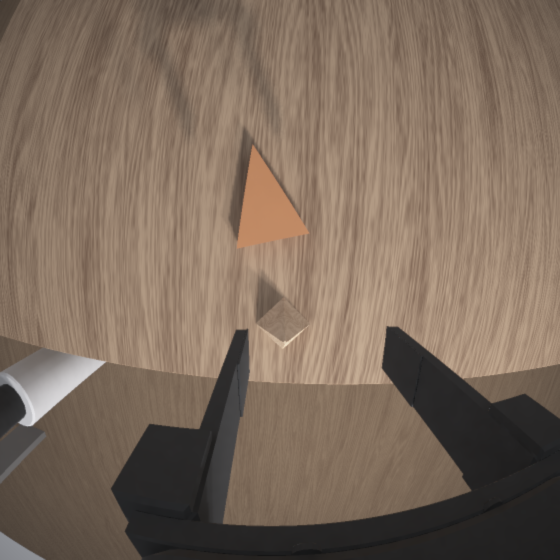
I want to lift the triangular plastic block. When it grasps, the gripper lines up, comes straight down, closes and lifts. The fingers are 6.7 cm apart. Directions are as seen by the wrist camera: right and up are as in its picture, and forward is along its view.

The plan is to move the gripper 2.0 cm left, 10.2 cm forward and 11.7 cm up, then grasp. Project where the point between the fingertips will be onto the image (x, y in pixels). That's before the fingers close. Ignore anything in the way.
[277, 182]

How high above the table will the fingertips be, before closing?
1.5 cm

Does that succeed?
Yes

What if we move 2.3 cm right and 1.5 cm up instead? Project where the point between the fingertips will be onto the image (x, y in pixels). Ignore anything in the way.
[366, 318]

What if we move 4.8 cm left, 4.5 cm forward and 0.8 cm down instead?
[235, 345]

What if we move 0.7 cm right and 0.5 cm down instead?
[333, 359]

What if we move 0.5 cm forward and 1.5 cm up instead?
[318, 318]
